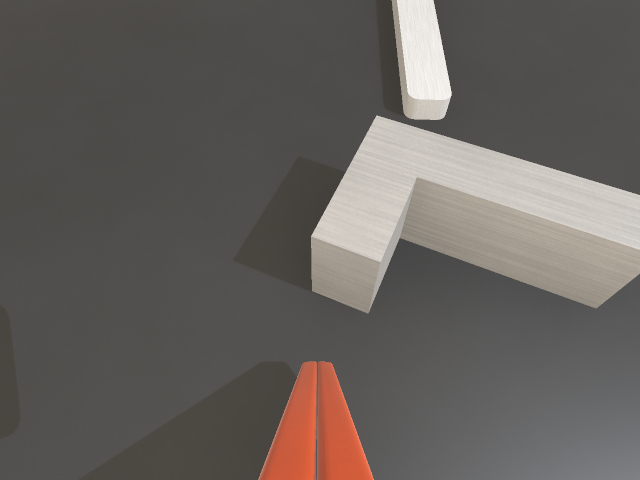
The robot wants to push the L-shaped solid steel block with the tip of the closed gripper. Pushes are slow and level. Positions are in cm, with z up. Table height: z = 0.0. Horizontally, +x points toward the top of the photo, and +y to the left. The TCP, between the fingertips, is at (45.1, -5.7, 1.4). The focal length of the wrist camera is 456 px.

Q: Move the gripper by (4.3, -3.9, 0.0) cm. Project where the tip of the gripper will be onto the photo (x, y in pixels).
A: (432, 242)

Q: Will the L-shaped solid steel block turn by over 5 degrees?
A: No.

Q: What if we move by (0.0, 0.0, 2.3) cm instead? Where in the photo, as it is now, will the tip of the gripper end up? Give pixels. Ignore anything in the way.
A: (317, 342)

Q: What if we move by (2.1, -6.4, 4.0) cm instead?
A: (584, 231)

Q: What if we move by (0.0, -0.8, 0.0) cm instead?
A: (345, 370)

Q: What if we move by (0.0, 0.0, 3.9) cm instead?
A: (317, 314)
